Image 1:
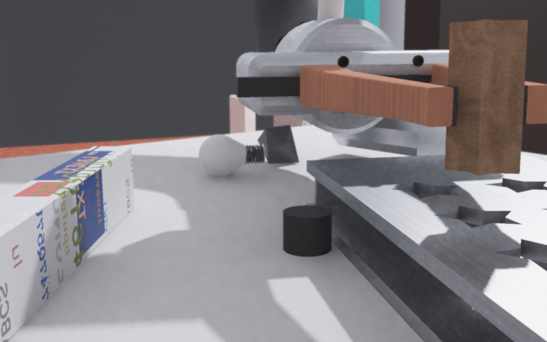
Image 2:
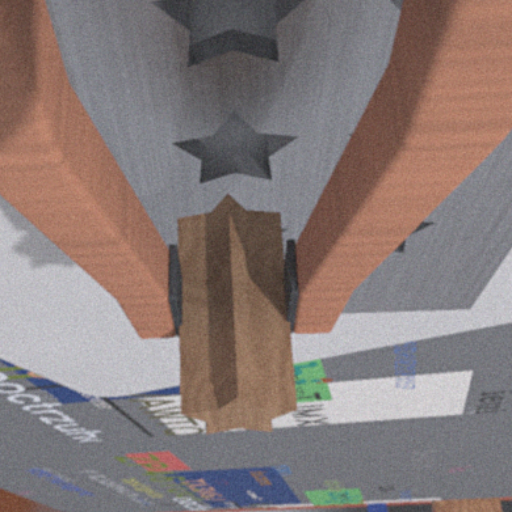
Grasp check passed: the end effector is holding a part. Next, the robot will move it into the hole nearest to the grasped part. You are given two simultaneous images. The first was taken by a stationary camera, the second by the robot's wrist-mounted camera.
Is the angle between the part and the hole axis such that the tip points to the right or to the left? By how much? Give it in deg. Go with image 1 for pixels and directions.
Right, 1 degree
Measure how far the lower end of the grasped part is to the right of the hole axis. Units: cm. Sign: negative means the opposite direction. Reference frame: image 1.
0.04
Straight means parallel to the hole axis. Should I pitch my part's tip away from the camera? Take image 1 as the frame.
Yes.
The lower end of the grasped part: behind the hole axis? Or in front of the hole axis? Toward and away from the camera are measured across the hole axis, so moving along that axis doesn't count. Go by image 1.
In front
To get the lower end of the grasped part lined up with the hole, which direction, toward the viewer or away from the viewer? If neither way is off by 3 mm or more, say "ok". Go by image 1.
Away
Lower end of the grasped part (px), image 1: (483, 170)
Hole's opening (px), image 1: (479, 216)
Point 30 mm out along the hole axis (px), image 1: (484, 122)
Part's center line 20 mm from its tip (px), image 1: (486, 104)
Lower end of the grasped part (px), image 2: (229, 224)
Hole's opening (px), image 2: (234, 152)
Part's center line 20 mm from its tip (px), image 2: (233, 305)
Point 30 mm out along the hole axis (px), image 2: (239, 274)
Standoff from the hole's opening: 1.58 cm
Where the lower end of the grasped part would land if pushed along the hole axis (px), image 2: (227, 163)
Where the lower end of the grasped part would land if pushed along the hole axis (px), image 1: (480, 220)
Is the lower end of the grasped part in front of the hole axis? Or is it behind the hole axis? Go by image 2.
Behind
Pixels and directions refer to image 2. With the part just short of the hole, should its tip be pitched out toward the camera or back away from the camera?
Out toward the camera
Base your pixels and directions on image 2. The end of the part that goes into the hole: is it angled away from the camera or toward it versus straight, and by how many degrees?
Away from the camera, 3°
